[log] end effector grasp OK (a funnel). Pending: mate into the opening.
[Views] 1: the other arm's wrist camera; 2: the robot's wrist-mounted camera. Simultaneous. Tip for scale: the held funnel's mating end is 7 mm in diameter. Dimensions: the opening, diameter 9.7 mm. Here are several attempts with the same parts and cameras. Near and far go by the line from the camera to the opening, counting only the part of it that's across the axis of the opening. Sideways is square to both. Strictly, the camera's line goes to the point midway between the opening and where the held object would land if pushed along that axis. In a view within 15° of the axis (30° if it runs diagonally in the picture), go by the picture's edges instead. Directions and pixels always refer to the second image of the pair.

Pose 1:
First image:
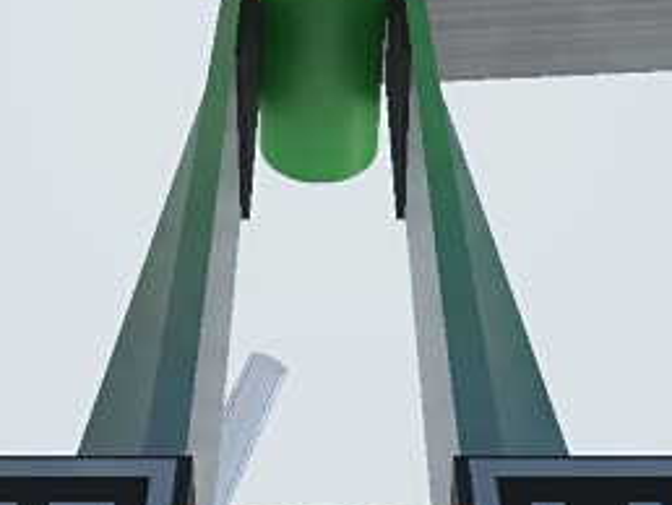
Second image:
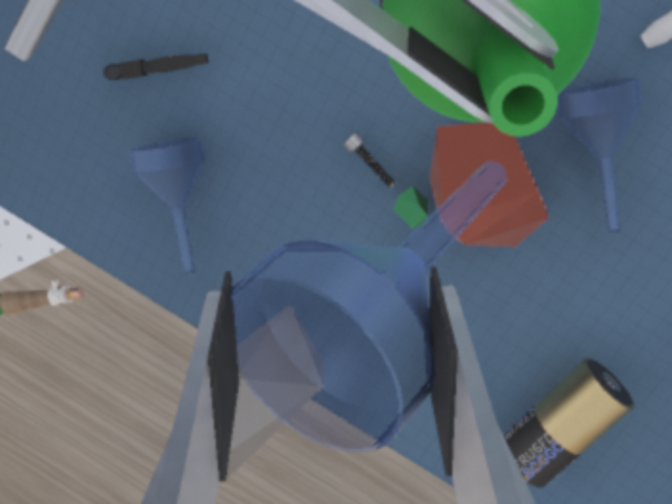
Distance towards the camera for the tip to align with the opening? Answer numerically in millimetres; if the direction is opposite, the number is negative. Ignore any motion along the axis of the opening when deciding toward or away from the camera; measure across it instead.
-4
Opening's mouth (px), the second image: (523, 105)
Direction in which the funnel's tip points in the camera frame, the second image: [0.55, -0.58, 0.60]

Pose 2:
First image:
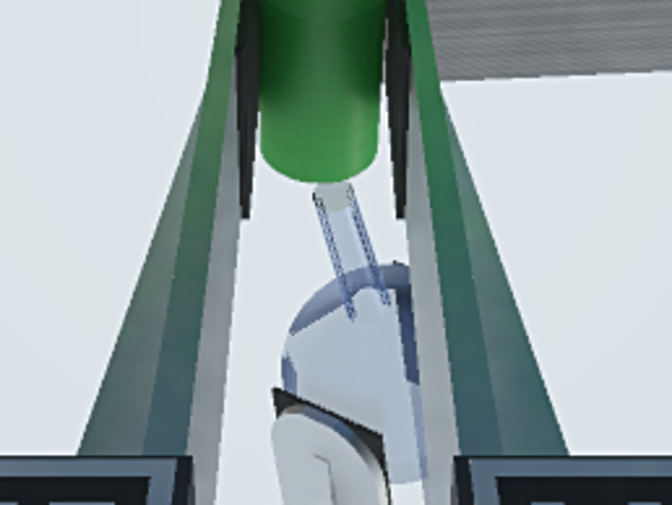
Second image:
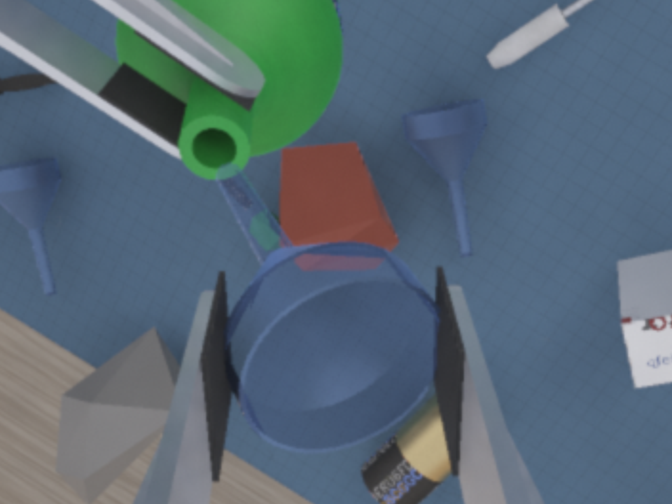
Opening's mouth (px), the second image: (214, 148)
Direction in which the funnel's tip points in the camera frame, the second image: [-0.37, -0.59, 0.72]

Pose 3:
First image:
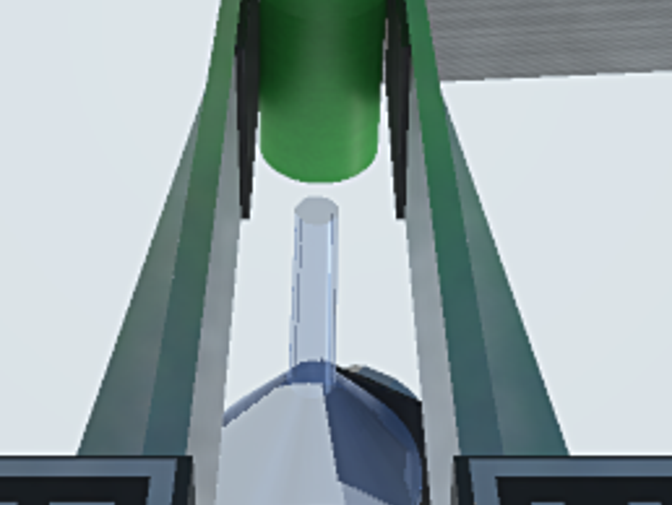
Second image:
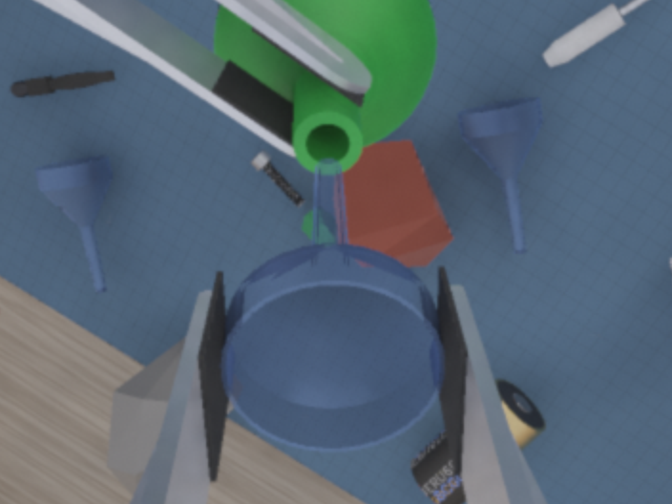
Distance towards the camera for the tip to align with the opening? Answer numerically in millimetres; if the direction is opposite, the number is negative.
0
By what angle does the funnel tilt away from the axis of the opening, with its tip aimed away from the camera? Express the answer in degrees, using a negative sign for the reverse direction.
0
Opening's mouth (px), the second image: (327, 144)
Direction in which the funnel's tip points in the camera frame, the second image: [-0.02, -0.62, 0.78]
